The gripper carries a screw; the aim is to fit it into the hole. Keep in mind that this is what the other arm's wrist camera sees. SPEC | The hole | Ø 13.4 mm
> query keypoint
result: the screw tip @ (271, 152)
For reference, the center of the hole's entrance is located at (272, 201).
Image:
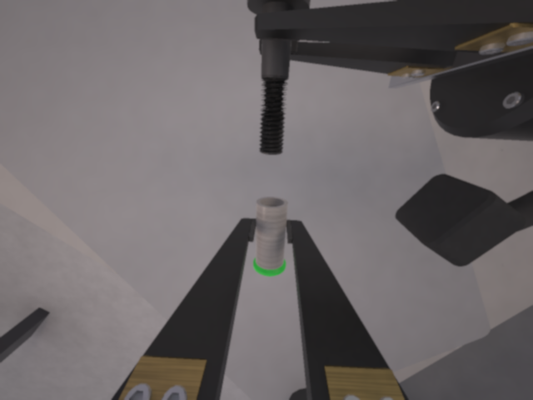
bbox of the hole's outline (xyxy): [259, 197, 284, 206]
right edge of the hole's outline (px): (284, 202)
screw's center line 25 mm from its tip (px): (273, 94)
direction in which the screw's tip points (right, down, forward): [-0.05, 0.88, 0.47]
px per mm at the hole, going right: 1.8
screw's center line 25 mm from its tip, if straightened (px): (273, 95)
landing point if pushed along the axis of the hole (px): (269, 201)

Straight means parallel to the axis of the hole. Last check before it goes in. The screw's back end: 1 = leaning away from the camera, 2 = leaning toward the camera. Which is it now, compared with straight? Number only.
2

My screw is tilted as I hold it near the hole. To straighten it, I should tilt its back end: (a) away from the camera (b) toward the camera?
a

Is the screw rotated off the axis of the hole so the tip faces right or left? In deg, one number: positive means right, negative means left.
-1
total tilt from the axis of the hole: 8 degrees
